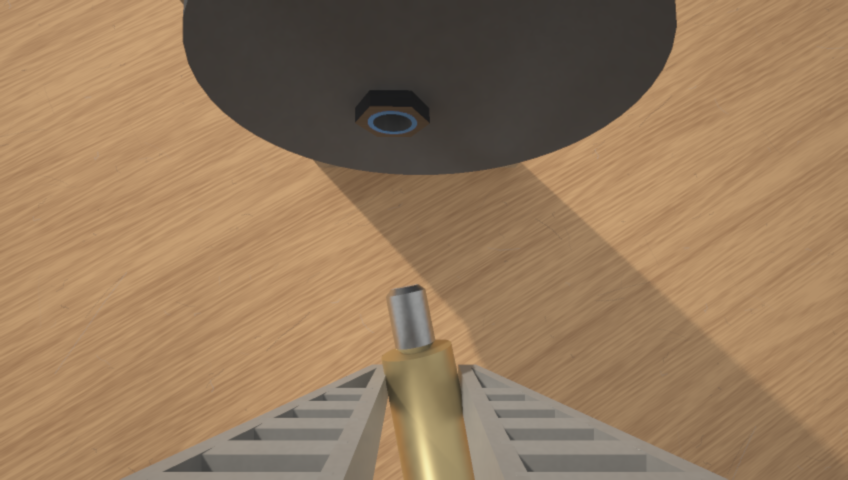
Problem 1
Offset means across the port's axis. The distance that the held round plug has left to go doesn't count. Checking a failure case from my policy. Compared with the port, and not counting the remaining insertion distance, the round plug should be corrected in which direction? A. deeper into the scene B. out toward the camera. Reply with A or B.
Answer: A
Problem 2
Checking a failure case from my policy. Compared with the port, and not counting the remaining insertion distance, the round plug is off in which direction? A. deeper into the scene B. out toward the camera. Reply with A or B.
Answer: B
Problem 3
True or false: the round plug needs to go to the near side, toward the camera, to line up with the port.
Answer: False
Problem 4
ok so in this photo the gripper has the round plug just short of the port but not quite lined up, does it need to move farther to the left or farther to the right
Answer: farther to the left
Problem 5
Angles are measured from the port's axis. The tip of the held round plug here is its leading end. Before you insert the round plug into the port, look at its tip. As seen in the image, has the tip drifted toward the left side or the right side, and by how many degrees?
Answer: The left side, 11 degrees
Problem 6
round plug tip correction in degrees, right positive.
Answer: 11
